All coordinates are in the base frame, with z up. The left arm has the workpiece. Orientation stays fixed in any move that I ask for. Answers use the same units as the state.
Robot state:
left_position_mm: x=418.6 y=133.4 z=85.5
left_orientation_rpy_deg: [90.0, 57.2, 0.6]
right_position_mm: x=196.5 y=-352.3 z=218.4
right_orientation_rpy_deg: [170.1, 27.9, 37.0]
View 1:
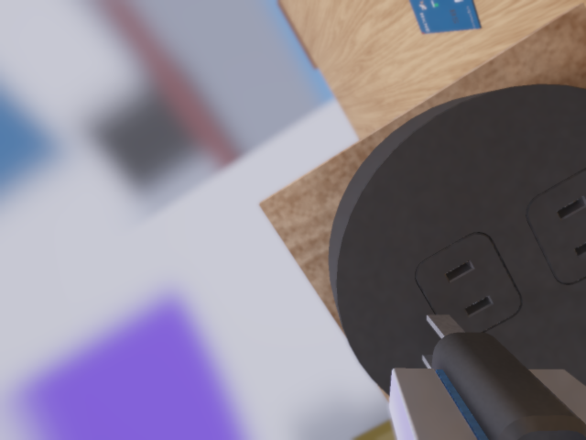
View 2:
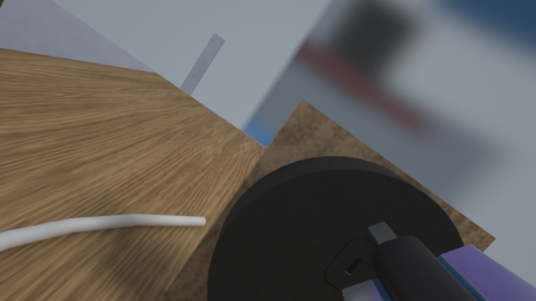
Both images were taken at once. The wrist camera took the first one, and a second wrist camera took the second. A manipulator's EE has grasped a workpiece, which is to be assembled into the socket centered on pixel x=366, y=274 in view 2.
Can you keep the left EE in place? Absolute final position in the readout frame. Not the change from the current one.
x=418.6 y=133.4 z=85.5
